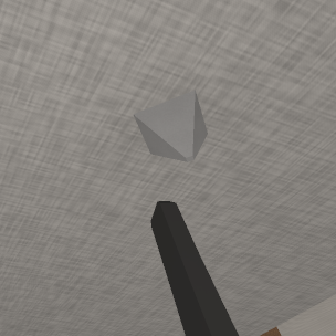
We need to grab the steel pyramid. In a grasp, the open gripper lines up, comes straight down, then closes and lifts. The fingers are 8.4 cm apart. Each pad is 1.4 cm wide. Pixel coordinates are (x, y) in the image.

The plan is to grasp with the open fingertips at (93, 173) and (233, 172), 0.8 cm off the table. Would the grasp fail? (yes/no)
yes
